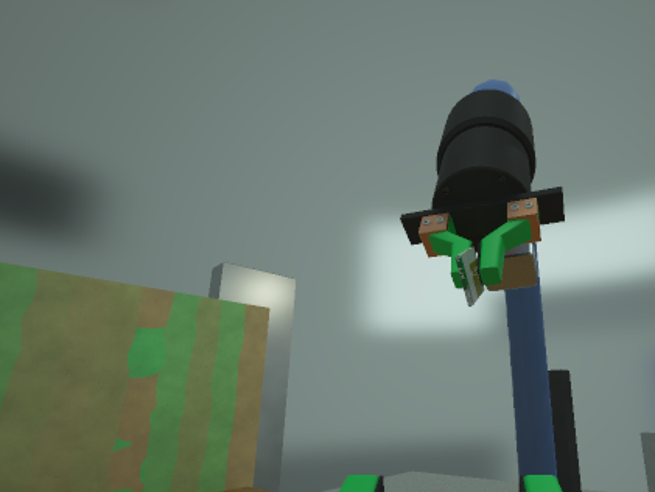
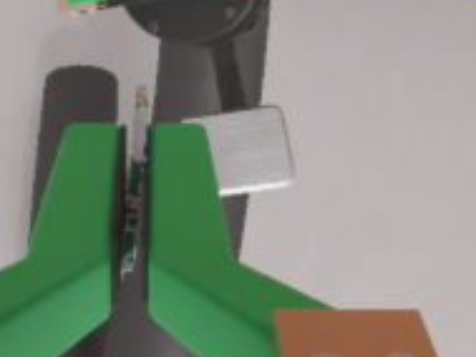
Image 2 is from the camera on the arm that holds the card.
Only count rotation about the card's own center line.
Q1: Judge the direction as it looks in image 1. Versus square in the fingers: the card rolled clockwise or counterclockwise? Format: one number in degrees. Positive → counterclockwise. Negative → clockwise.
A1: 5.7

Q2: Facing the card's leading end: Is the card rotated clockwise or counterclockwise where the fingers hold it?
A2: Counterclockwise
